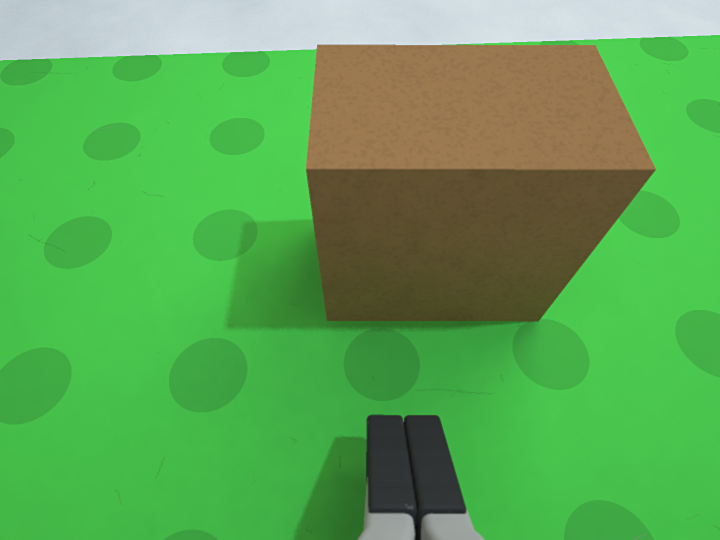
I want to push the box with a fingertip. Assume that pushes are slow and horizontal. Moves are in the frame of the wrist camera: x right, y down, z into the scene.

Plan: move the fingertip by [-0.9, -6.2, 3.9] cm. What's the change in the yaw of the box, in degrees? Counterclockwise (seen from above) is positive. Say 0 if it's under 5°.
-49

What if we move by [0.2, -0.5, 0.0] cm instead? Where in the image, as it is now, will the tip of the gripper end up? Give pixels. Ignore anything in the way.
[412, 422]
